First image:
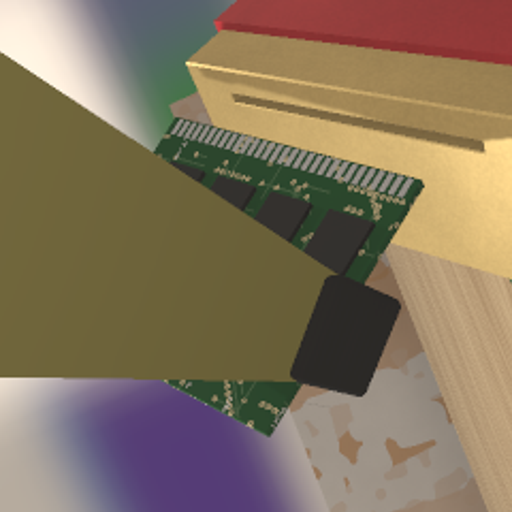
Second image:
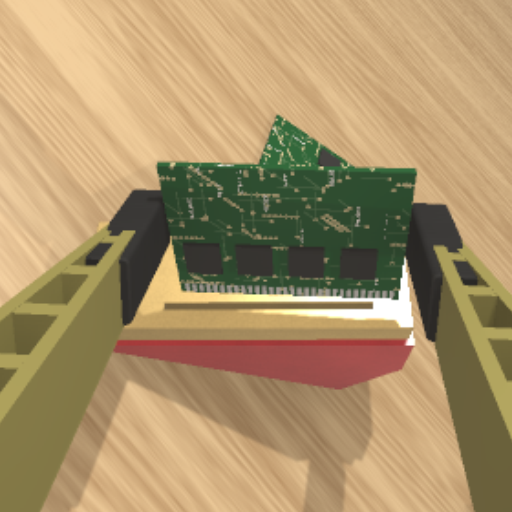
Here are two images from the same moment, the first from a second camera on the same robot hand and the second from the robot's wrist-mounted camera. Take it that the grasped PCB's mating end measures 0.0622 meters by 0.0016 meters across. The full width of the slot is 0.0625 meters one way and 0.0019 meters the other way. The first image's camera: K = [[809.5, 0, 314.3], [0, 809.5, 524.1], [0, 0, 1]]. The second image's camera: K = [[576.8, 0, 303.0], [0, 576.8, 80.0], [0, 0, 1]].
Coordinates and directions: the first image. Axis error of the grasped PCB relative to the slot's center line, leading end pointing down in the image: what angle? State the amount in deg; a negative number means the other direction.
-13

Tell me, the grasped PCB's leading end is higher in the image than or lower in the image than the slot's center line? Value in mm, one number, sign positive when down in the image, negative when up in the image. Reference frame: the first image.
-3.3

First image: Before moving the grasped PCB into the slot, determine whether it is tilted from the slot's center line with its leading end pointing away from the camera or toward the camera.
toward

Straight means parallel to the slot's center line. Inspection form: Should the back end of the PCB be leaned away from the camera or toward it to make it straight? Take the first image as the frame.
The back end should be leaned 8° toward the camera.

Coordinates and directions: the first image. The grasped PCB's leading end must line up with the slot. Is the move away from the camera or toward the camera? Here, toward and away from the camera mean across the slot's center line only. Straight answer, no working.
toward

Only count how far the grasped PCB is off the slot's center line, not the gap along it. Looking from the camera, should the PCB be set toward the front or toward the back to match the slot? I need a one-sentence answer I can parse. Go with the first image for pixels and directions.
It should be set toward the front.

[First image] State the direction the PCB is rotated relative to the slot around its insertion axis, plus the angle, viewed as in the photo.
clockwise, 3°

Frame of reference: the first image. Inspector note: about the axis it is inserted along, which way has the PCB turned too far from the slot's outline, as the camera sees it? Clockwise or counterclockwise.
clockwise

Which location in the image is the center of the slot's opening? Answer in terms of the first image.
(342, 119)

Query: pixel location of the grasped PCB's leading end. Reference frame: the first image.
(287, 147)

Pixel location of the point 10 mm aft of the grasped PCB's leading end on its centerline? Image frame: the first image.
(259, 192)

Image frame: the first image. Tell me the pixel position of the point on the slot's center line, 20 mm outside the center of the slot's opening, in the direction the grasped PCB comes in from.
(272, 188)

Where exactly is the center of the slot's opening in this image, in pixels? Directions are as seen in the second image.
(269, 305)

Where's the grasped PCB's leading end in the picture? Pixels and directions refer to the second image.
(289, 293)

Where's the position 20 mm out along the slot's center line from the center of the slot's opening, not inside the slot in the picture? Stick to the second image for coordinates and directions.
(266, 280)

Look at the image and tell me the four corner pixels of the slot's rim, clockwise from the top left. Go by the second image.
(167, 302), (370, 302), (371, 309), (166, 309)

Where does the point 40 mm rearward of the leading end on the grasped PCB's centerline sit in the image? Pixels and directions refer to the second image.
(286, 194)

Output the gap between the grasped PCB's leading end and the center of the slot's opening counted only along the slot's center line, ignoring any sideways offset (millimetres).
9.2 mm

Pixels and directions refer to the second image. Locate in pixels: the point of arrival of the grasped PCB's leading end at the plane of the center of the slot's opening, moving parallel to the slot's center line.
(289, 304)

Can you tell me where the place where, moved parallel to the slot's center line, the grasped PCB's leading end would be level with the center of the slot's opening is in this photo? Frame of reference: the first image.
(319, 116)

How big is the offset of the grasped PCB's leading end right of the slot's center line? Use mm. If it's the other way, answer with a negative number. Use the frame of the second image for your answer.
6.2
